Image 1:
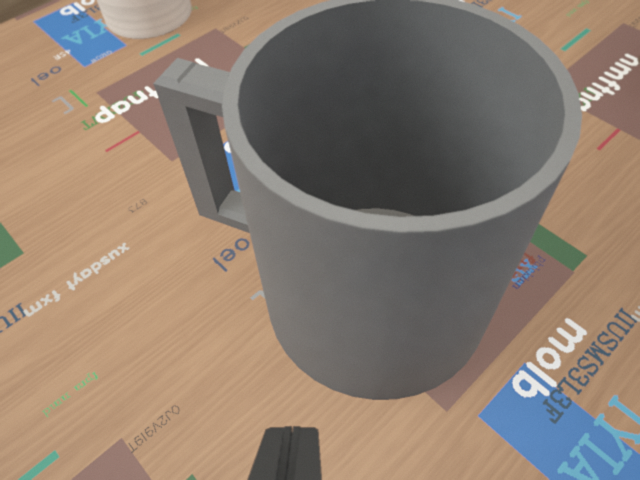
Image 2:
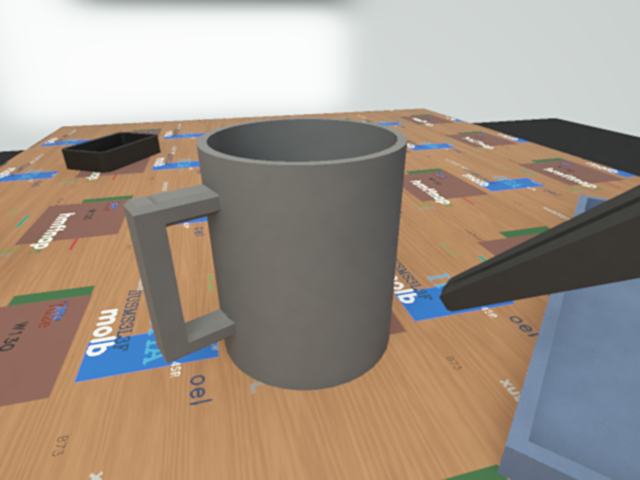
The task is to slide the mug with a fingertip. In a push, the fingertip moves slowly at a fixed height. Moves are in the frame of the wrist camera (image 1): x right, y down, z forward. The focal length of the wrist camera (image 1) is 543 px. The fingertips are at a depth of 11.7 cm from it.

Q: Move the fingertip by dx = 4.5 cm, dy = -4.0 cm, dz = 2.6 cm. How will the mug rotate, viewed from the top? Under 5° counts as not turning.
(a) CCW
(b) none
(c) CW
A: a
